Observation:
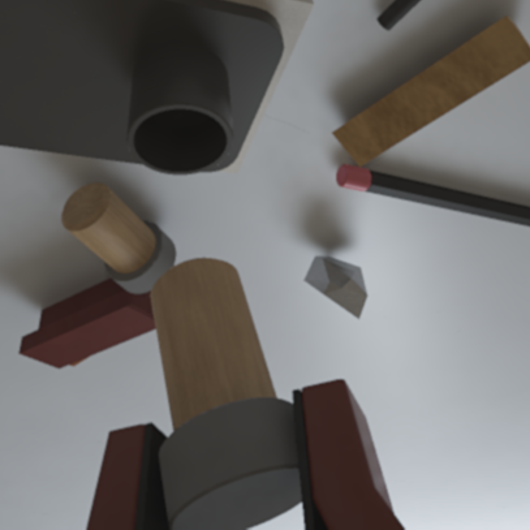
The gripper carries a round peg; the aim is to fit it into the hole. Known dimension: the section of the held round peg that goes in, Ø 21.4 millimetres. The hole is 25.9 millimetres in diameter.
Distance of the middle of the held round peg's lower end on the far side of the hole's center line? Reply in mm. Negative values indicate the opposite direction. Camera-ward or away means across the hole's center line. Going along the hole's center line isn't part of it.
6.2

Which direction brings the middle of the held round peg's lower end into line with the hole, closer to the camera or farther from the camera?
closer

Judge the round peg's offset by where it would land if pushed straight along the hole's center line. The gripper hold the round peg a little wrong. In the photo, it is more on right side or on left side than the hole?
Right side

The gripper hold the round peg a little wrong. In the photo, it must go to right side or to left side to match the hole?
Left side

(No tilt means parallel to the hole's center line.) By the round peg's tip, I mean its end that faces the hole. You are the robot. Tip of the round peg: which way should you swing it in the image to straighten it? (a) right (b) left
a

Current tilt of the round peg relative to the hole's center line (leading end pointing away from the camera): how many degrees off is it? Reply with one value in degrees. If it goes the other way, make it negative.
6
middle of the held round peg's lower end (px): (194, 281)
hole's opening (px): (180, 142)
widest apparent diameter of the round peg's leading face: 74 px
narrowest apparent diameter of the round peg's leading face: 43 px
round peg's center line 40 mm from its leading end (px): (235, 454)
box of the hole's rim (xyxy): [133, 108, 226, 172]
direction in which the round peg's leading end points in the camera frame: [-0.28, -0.62, 0.73]
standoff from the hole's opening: 39.6 mm
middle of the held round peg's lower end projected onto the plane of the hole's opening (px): (192, 156)
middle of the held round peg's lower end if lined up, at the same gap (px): (180, 268)
